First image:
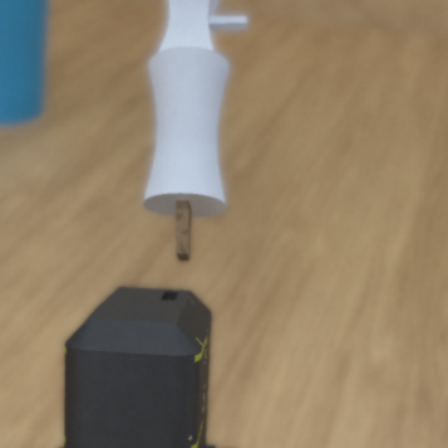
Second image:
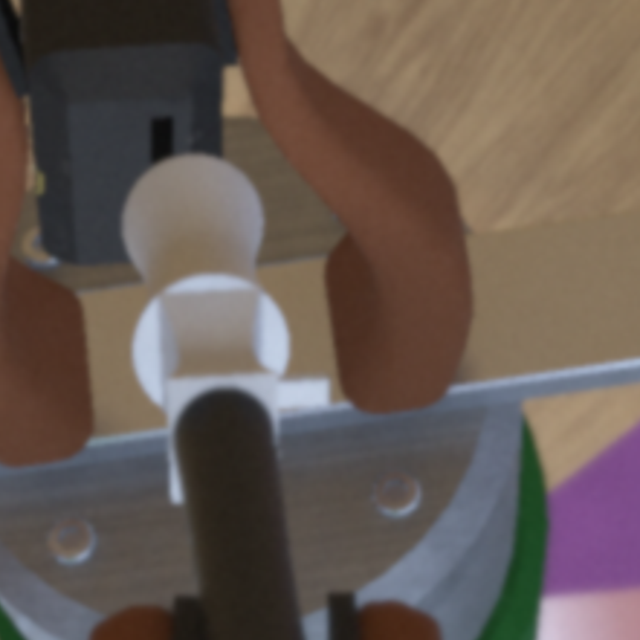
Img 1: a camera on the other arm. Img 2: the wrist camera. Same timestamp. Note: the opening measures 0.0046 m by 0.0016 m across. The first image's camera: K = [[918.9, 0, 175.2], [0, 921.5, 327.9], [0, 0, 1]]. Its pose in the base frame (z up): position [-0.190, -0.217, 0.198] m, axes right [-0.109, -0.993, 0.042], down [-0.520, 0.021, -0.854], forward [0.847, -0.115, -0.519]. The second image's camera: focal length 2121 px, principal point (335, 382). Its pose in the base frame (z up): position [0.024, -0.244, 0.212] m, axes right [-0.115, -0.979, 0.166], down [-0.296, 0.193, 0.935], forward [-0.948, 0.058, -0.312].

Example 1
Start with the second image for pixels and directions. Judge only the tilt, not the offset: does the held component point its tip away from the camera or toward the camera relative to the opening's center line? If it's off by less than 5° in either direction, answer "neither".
away

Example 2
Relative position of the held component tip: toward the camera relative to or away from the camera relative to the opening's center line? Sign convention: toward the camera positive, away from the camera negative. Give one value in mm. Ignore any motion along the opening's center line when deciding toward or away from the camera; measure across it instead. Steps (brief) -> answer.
The second image: tip at (187, 185), opening at (162, 140)
The first image: tip at (182, 257), opening at (170, 295)
Let g be the gap along the axis, d the offset away from the second image's camera, and s the offset to the right in the second image
s ≈ 1.2 mm
In the second image it looks 3.1 mm out along the axis: 0.73 g + 0.68 d = 3.1
In the first image it looks 4.0 mm out along the axis: 0.98 g - 0.2 d = 4.0
Solving: g = 4.1 mm, d = 0.1 mm
Answer: -0.1
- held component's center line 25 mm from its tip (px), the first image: (190, 32)
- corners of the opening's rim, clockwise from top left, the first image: (165, 291), (179, 292), (175, 300), (160, 299)
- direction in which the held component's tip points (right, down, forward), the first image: [-0.03, 0.99, -0.14]
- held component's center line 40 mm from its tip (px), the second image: (239, 544)
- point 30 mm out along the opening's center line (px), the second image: (214, 513)
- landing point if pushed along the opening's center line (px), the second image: (180, 139)
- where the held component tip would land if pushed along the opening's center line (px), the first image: (181, 296)
